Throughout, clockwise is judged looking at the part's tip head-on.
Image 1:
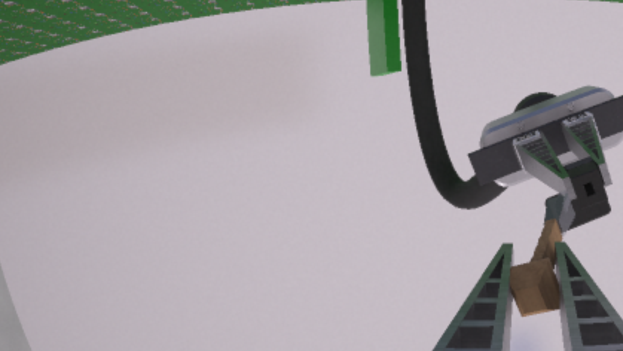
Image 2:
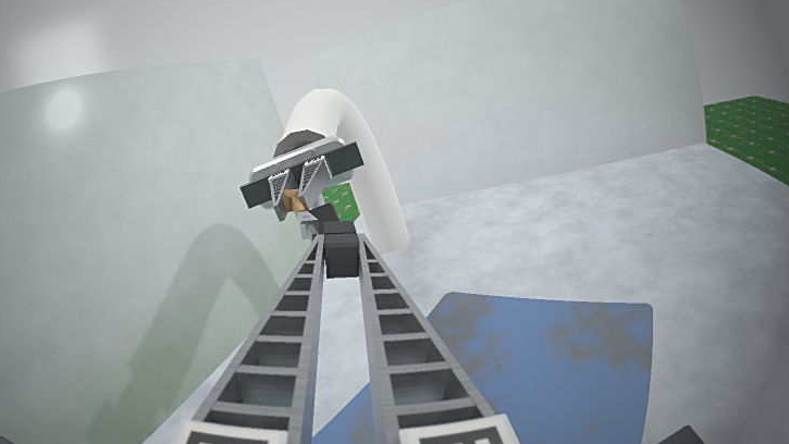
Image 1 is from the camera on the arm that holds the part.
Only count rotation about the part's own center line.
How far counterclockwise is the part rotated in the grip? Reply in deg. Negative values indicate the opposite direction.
-18.8
